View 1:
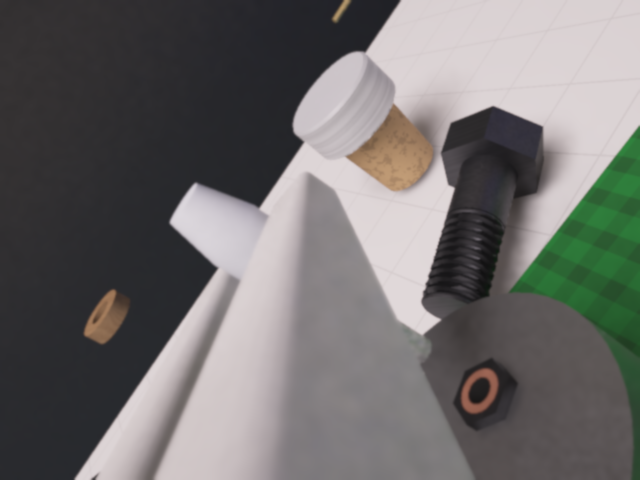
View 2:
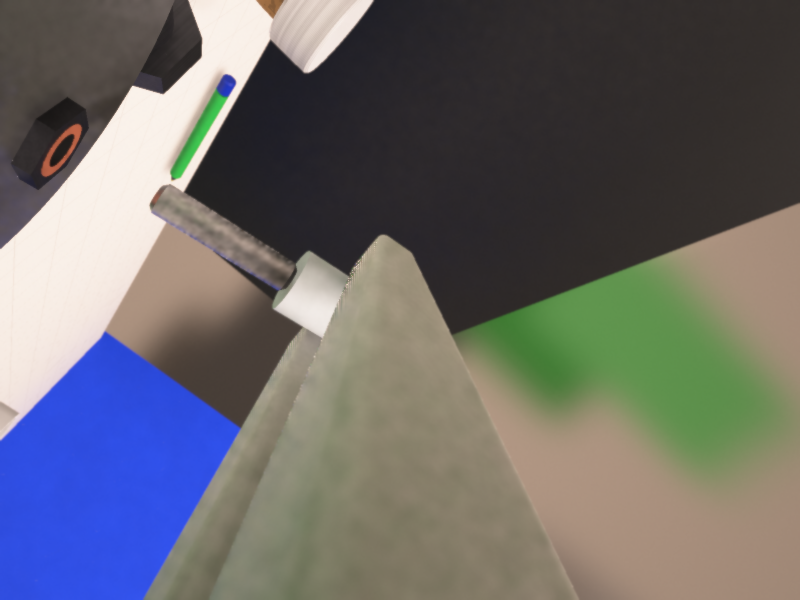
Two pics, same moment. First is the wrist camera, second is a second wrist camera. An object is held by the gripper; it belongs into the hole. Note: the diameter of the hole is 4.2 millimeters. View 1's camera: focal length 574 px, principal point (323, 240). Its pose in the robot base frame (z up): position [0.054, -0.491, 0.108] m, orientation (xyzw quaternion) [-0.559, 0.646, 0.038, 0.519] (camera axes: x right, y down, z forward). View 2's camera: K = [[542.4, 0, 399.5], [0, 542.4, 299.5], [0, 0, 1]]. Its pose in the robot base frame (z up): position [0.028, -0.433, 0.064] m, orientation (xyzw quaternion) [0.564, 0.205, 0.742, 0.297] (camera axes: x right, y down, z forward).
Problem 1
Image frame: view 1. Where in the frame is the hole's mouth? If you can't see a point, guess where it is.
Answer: (479, 390)
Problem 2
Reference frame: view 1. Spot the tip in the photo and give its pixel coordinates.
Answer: (424, 353)
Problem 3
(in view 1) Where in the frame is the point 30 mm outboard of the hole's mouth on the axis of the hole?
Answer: (310, 285)
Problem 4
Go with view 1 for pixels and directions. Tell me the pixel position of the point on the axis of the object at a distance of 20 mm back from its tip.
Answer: (308, 281)
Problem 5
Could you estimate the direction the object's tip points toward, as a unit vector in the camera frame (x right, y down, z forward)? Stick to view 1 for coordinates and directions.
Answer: [0.79, 0.52, 0.33]
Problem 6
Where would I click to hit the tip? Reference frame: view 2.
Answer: (156, 195)
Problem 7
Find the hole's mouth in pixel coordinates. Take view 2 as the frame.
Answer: (61, 150)
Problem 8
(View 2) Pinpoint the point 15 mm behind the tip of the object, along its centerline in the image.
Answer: (270, 266)
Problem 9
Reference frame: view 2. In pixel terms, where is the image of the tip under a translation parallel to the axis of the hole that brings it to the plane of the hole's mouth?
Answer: (70, 142)
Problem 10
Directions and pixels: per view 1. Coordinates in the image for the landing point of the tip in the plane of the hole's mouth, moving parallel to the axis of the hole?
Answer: (474, 384)
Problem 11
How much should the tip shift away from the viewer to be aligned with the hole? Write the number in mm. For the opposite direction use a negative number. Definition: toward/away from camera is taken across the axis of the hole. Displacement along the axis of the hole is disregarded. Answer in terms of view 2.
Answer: -1.1
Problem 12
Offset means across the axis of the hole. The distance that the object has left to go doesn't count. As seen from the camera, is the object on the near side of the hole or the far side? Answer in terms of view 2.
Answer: far
